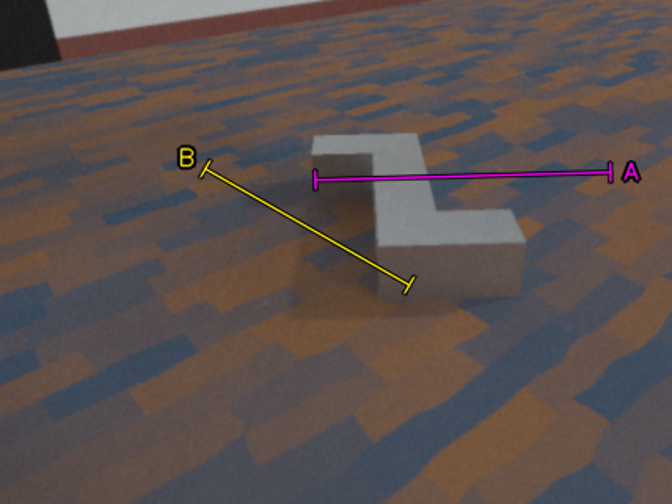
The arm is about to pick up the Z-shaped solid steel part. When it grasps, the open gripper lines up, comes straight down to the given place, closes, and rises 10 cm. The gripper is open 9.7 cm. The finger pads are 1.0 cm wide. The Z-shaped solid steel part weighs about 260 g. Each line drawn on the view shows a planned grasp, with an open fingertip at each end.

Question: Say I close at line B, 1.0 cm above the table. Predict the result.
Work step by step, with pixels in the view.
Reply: Open fingertips: (205, 168) and (409, 285)
Way in: clear.
The fingers overlap it by 0.7 cm from their tips.
They only catch its edge, so the first finger pushes it aside.
Answer: A finger catches its edge, and pushes it aside.
